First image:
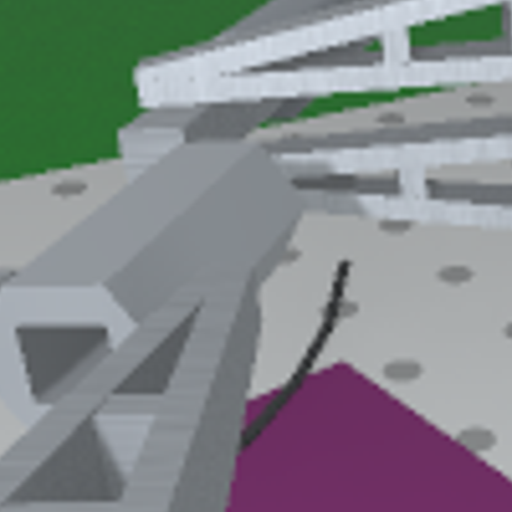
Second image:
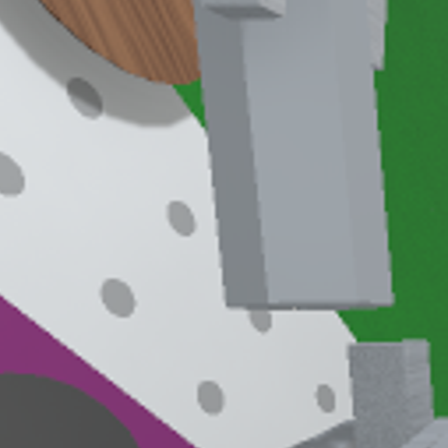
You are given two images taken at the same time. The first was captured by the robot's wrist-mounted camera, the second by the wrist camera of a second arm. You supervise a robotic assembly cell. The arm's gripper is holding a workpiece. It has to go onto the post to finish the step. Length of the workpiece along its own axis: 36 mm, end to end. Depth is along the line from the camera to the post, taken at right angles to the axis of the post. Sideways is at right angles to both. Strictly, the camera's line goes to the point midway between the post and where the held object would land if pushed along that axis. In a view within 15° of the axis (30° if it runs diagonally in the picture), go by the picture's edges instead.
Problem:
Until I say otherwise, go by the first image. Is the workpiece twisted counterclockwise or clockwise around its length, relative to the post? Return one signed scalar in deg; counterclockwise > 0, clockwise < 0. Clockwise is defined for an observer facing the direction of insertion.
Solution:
-0.8
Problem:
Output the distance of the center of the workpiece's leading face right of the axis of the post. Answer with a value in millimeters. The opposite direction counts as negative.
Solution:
8.2
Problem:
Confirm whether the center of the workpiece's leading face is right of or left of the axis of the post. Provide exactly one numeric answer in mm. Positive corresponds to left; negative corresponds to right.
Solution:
-8.2
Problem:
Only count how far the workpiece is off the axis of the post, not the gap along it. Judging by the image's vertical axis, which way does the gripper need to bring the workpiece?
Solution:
Up
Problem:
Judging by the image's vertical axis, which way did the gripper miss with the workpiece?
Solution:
Down
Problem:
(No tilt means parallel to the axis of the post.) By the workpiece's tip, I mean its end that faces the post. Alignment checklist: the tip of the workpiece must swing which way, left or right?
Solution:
left
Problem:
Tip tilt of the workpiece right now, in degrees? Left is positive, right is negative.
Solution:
-2.5°
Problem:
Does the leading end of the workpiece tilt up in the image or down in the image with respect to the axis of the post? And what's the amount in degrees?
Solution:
Up, 1.3°
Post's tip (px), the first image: [155, 159]
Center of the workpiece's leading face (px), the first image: [232, 203]
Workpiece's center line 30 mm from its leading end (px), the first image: [101, 333]
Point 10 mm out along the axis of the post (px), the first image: [117, 190]
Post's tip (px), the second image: [388, 342]
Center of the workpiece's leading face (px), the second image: [312, 307]
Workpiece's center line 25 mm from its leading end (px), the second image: [288, 53]
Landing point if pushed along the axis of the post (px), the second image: [316, 347]
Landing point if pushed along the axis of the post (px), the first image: [243, 191]
